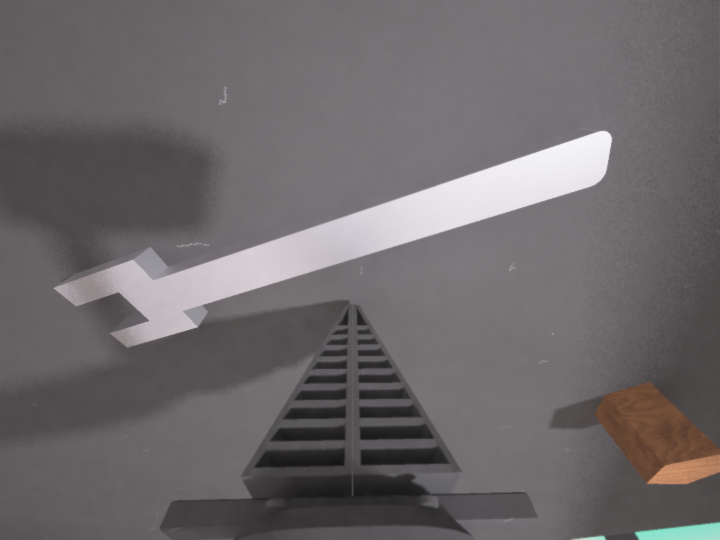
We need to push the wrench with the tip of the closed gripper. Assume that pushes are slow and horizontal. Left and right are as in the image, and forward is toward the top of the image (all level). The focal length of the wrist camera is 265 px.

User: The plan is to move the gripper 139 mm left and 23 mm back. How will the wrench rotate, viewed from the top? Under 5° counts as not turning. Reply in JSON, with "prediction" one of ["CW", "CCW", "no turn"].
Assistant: {"prediction": "no turn"}

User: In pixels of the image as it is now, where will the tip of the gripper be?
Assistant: (101, 349)
